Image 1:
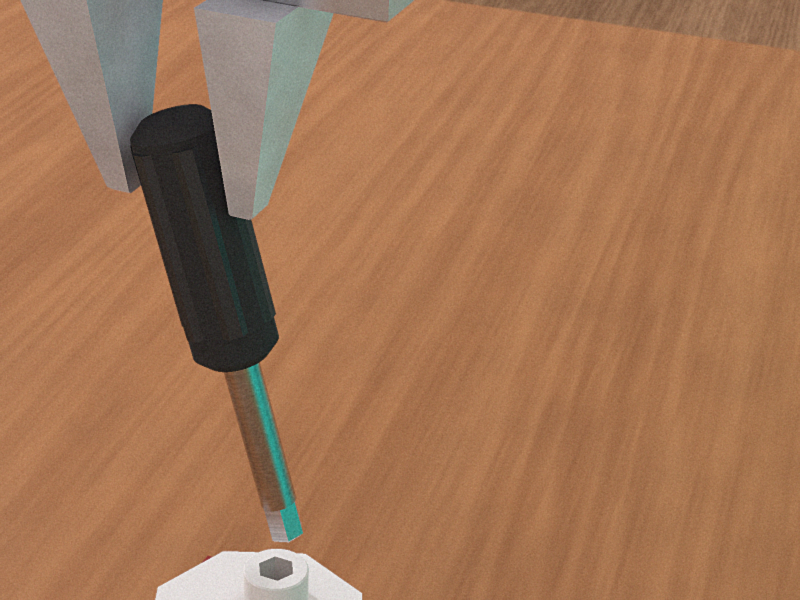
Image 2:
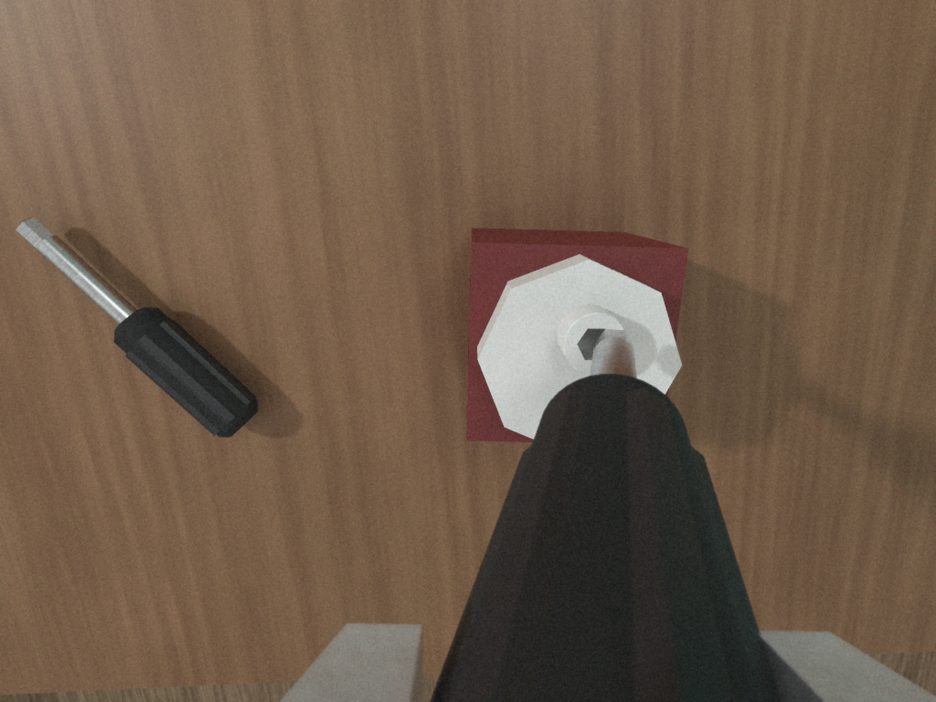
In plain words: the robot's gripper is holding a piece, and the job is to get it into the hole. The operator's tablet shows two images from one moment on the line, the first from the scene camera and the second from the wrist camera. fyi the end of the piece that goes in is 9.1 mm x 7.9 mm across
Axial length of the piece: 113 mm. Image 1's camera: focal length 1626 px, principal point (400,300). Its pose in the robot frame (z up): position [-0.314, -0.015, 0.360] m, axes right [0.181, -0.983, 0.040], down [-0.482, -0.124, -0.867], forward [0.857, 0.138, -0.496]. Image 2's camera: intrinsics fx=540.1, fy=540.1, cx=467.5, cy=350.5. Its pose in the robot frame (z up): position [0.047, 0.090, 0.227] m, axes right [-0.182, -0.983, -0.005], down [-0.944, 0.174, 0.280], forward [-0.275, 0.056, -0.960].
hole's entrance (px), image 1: (276,568)
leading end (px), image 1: (287,534)
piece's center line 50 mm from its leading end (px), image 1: (240,362)
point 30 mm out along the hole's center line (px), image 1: (276,473)
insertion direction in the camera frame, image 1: [-0.04, 0.87, 0.50]
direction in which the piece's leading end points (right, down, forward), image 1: [0.20, 0.89, 0.41]
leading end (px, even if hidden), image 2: (614,344)
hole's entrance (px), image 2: (595,344)
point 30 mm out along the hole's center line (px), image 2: (628,383)
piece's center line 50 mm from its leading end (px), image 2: (610,430)
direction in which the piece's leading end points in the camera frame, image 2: [0.26, -0.27, 0.93]
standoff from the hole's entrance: 10 mm
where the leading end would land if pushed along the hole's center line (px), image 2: (604,334)
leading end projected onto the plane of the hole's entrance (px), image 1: (287,564)
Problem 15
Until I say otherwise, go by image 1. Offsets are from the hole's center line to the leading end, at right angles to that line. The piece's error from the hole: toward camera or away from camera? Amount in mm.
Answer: Away from camera, 2 mm.
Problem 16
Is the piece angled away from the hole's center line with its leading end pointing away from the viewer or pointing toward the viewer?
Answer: toward
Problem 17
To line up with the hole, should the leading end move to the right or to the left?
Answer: left
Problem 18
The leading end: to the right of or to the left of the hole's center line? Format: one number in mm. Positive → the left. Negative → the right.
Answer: -3
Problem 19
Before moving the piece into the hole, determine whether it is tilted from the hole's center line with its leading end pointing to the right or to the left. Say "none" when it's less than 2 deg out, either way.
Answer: right
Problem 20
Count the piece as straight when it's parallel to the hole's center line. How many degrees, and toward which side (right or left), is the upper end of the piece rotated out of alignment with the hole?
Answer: 14° to the left
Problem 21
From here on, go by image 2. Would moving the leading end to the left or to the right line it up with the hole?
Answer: left
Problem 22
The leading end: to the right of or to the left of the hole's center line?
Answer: right
